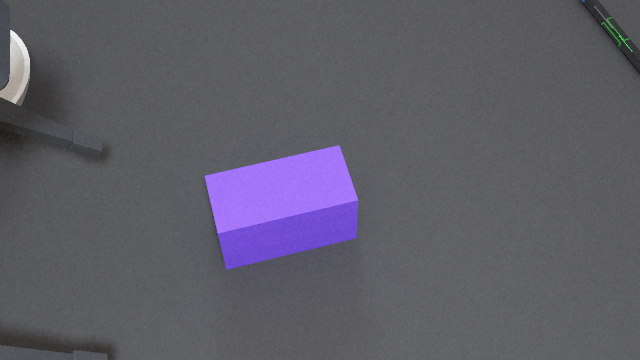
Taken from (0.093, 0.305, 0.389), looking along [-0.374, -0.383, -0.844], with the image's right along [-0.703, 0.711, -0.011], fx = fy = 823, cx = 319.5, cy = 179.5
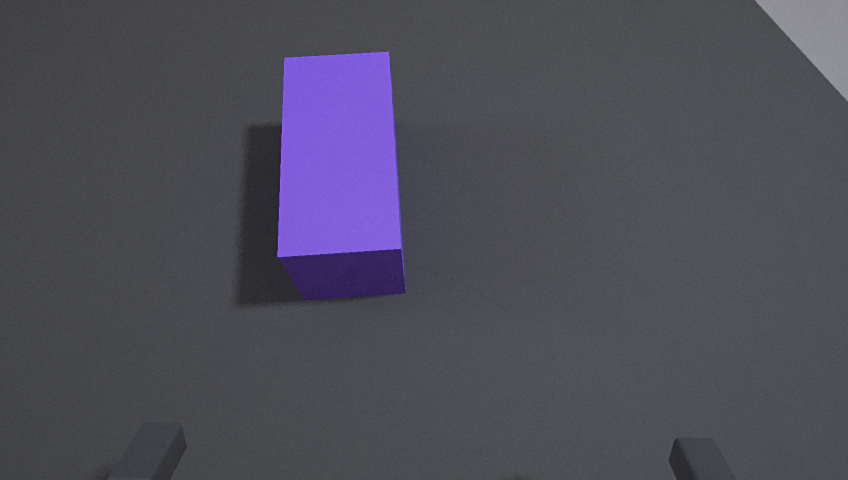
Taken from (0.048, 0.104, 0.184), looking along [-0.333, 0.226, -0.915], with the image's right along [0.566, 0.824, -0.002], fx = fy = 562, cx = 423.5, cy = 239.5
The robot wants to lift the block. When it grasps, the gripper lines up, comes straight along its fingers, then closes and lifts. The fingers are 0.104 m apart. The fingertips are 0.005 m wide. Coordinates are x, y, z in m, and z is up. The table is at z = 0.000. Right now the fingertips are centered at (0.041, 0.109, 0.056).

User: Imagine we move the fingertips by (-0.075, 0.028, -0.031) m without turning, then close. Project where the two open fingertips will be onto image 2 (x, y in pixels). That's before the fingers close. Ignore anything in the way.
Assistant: (203, 188) and (527, 196)

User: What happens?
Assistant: It's held firmly, and lifts cleanly.

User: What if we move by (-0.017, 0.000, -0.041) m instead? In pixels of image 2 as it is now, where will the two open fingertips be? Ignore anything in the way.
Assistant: (215, 396) and (572, 406)

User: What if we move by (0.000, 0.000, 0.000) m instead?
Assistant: (187, 433) and (671, 447)
